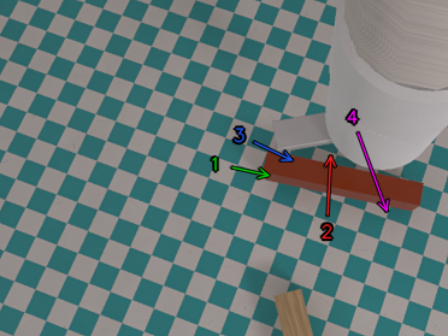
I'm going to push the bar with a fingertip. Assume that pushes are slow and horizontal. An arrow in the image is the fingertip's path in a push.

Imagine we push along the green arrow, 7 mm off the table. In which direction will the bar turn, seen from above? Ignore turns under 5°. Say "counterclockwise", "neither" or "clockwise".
neither
